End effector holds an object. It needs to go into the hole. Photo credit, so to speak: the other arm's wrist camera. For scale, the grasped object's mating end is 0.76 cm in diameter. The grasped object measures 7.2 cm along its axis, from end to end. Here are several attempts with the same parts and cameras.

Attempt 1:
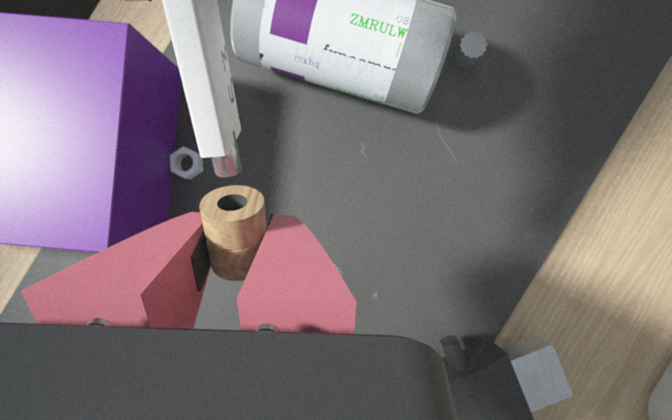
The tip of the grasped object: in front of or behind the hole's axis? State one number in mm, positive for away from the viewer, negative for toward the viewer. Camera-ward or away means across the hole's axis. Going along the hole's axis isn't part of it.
4.3
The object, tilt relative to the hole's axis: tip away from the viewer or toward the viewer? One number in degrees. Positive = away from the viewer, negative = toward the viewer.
-7.0
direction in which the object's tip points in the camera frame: [0.07, 0.86, 0.50]

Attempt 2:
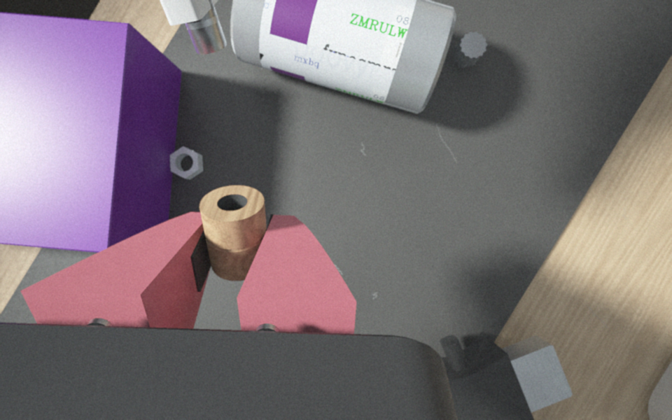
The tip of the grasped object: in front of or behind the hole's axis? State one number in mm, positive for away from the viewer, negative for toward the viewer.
6.2
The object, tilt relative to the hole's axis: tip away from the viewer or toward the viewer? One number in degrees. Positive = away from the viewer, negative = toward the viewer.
0.3
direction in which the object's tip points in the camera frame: [0.18, 0.76, 0.63]

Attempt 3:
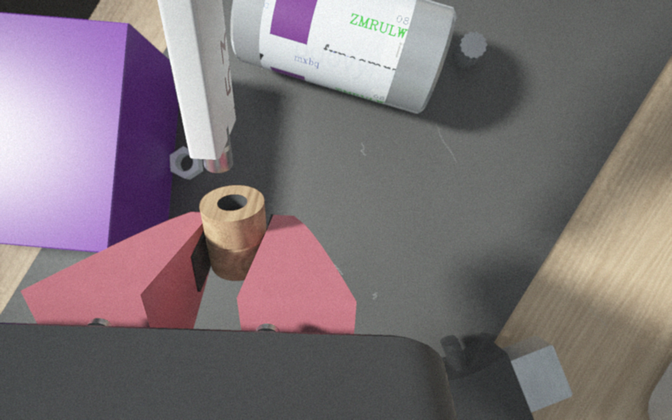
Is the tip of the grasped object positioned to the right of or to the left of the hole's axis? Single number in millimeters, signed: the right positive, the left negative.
-2.1
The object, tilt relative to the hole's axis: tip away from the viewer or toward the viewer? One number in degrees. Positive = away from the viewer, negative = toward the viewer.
5.1
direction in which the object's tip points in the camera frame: [-0.05, 0.76, 0.65]

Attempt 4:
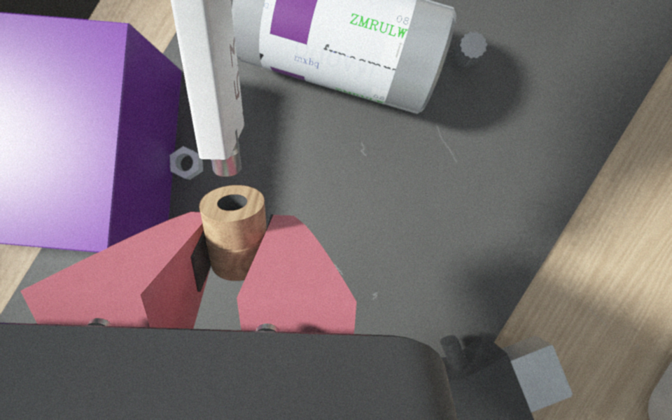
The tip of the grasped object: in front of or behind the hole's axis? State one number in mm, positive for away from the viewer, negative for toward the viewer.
0.0
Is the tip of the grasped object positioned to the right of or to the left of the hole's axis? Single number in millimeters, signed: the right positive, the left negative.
0.0
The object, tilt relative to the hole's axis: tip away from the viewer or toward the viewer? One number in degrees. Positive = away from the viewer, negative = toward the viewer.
0.0
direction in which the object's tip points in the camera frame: [-0.03, 0.81, 0.58]
